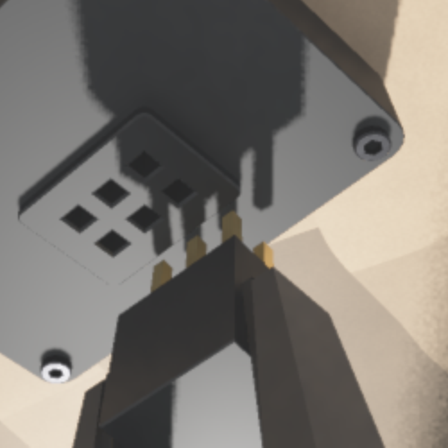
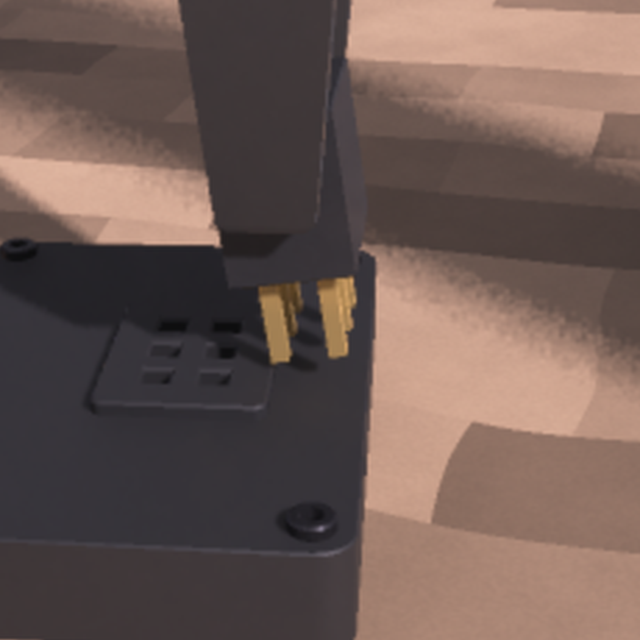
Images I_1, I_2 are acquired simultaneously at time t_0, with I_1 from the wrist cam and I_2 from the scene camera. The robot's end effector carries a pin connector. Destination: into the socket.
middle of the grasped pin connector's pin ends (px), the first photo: (212, 258)
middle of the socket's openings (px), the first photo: (128, 206)
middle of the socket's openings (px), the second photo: (192, 349)
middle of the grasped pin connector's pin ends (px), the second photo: (315, 330)
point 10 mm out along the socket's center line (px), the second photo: (189, 286)
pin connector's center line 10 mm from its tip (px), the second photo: (304, 266)
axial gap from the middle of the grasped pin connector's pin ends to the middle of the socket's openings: 2.0 mm
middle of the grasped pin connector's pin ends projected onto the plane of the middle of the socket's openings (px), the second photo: (315, 342)
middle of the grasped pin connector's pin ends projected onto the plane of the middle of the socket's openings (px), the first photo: (211, 249)
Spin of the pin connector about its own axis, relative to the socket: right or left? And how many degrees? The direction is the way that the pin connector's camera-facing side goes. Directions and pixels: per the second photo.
left, 2°
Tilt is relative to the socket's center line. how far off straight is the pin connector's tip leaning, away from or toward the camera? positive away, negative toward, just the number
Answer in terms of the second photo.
-2°
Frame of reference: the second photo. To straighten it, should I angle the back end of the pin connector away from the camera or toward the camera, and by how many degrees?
Toward the camera, 2 degrees
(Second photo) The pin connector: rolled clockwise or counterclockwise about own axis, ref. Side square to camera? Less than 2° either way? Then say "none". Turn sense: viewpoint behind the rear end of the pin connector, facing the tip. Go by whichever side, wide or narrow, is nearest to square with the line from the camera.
clockwise
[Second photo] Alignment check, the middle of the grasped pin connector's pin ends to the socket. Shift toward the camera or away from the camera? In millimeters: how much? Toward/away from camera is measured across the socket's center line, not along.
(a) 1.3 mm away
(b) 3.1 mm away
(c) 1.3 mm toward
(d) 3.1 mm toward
c
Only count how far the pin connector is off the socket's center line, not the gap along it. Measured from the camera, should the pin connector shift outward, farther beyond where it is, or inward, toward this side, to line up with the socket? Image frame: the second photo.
Inward
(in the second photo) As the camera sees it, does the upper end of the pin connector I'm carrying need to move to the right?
Yes
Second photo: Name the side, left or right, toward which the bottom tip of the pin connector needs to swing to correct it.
left
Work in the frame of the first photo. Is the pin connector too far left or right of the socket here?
right
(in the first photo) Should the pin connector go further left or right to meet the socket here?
left
